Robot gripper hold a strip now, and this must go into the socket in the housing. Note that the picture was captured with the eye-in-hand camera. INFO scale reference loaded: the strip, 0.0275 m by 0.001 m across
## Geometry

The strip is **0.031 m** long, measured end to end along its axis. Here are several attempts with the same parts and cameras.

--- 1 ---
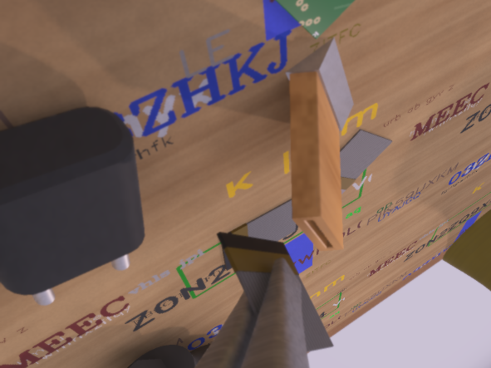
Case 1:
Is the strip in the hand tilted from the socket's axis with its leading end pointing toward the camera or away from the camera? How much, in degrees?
away, 5.8°

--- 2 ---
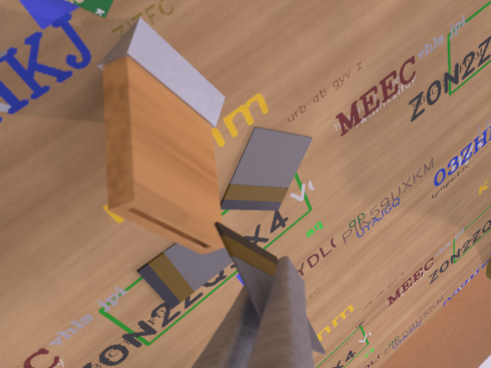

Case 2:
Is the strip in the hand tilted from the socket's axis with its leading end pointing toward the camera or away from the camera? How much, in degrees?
away, 11.0°

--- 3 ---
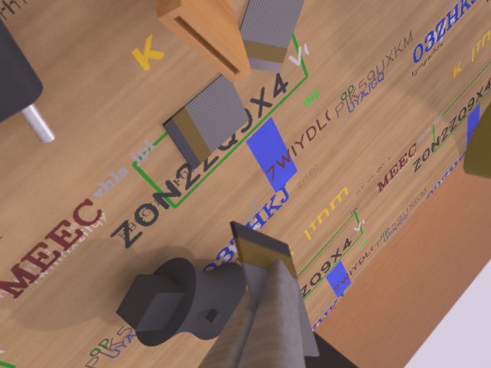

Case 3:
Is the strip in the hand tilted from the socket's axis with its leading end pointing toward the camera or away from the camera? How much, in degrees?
0.0°

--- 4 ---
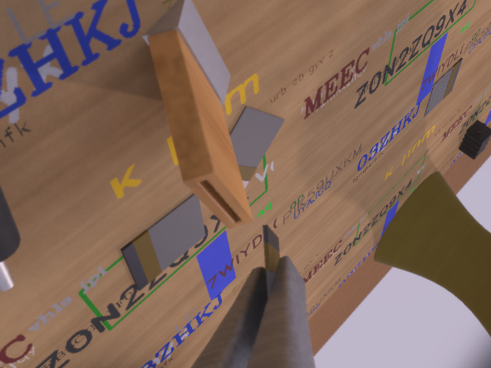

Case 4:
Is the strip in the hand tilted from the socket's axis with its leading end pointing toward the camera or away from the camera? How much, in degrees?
toward, 13.8°

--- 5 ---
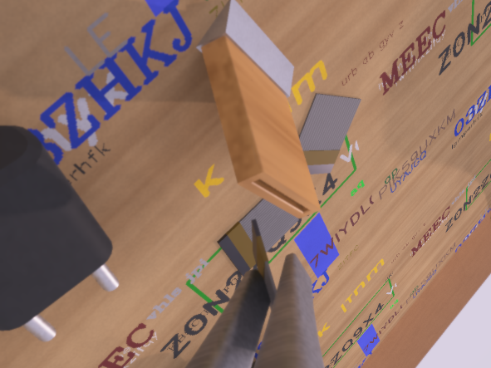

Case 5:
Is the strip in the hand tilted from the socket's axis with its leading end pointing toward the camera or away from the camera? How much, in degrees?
toward, 4.4°
